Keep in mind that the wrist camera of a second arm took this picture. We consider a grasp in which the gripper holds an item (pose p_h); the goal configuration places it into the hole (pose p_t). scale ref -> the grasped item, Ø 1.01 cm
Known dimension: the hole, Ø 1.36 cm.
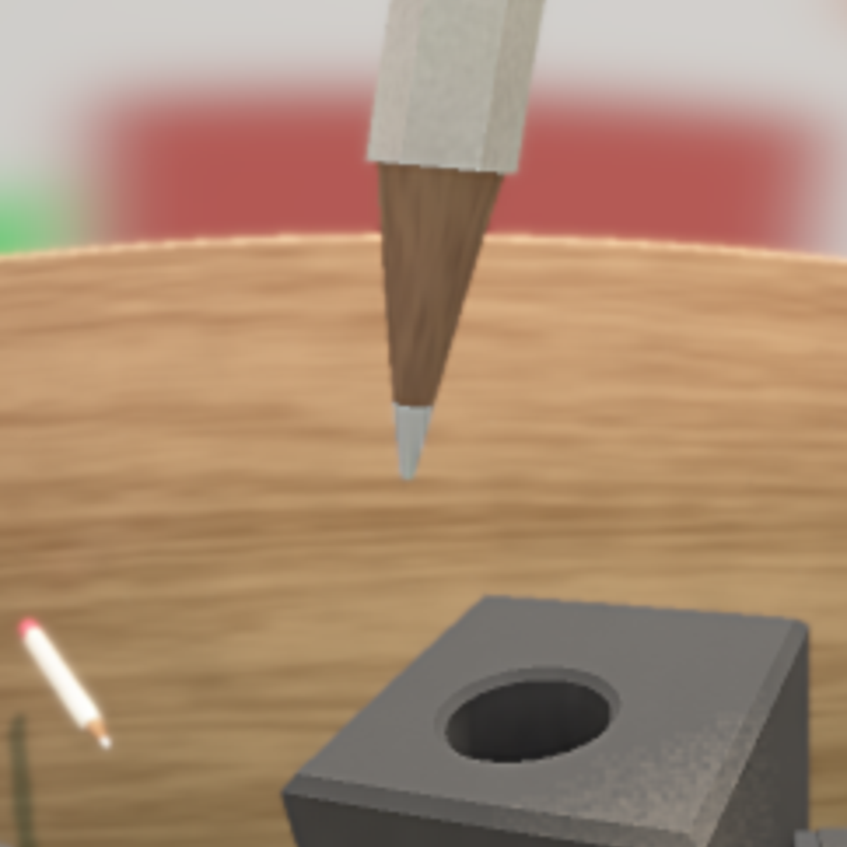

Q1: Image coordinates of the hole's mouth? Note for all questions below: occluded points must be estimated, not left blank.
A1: (526, 711)
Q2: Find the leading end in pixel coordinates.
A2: (407, 477)
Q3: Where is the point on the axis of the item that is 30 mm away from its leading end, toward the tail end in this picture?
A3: (459, 49)
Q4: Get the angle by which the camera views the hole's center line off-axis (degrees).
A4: 61°
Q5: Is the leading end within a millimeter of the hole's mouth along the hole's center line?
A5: no
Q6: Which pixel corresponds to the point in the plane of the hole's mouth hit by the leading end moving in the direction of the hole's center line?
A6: (449, 729)
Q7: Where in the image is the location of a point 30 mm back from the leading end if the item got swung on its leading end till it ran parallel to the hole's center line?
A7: (360, 51)
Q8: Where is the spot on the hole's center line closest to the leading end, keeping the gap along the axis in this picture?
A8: (493, 461)
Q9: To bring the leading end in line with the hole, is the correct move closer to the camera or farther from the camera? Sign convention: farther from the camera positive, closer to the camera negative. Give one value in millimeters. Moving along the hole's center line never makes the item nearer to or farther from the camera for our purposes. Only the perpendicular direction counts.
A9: 0.8
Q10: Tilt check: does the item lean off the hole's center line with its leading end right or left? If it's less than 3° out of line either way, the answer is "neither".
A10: left
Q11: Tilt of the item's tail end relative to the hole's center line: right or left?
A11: right
